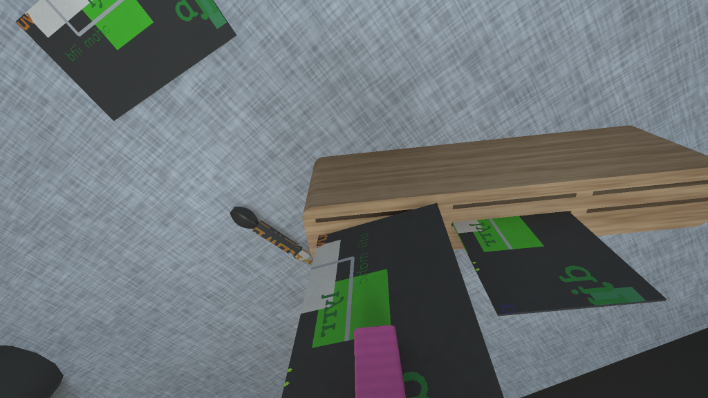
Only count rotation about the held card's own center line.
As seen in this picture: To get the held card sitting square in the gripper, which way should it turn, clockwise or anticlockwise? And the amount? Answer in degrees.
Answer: clockwise, 15 deg
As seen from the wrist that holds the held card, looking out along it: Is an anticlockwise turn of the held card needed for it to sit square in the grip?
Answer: no
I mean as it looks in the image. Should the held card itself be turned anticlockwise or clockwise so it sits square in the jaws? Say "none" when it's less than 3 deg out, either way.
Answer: clockwise
